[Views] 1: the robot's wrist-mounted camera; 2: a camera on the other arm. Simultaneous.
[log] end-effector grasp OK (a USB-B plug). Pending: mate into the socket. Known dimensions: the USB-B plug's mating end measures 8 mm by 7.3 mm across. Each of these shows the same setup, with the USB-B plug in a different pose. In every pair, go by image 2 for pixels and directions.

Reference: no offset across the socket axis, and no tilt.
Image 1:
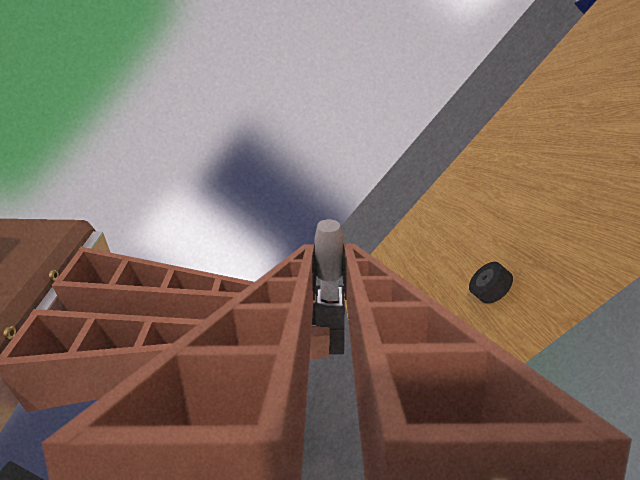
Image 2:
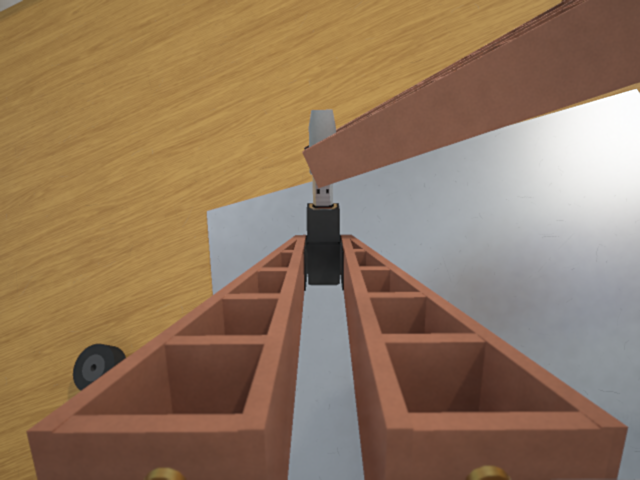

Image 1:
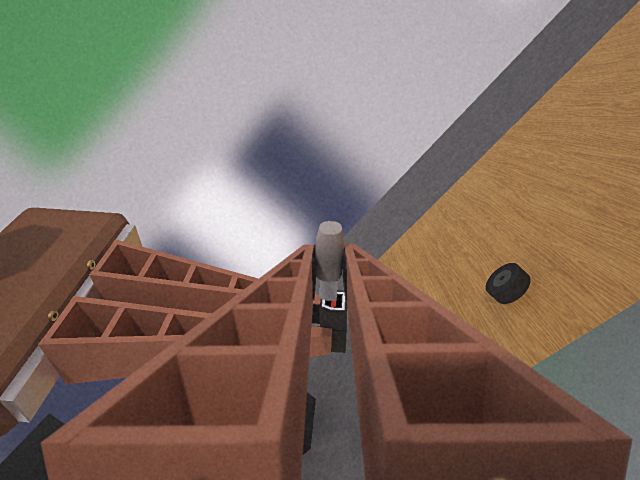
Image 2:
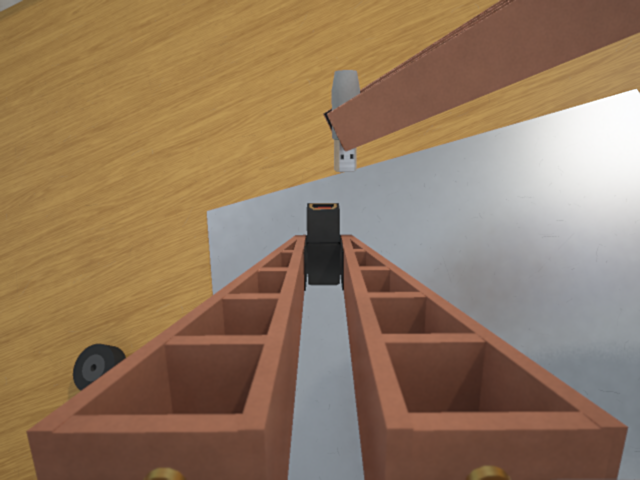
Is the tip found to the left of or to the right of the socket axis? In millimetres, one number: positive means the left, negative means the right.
-8.8

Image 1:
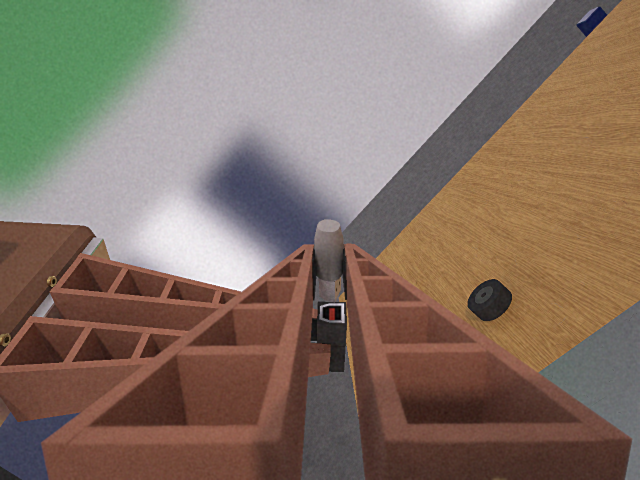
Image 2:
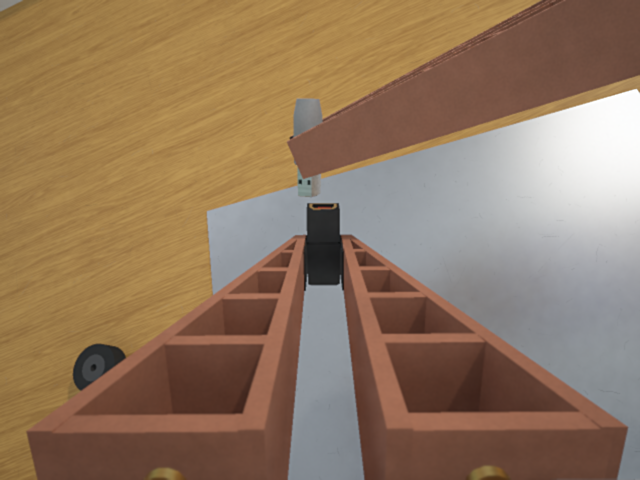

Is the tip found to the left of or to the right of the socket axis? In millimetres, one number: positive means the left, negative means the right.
5.9

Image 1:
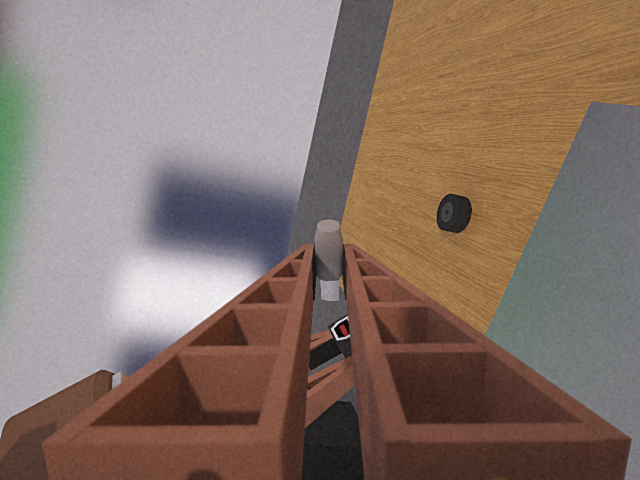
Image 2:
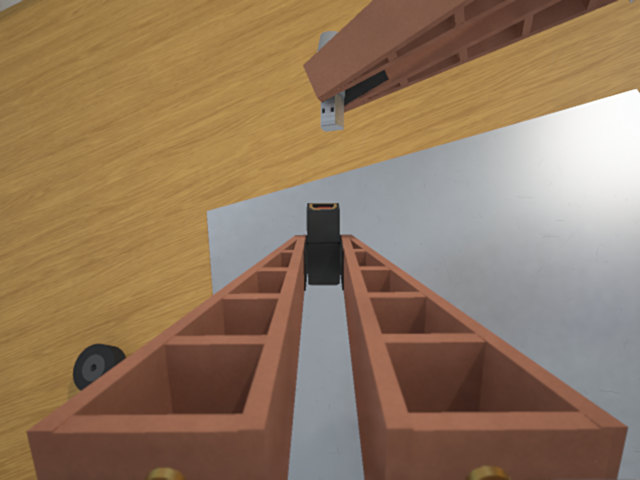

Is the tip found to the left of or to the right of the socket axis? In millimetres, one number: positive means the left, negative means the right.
-3.4

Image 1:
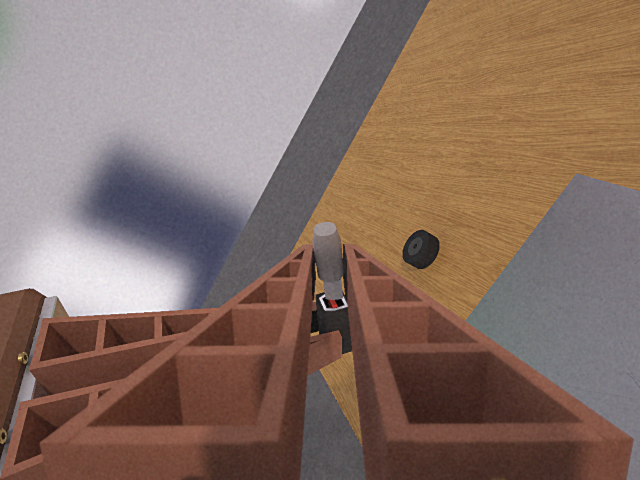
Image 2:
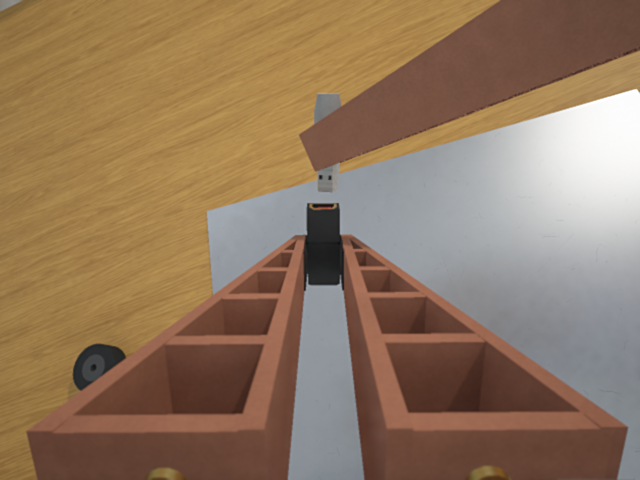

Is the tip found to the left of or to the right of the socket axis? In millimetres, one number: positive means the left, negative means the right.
-1.7
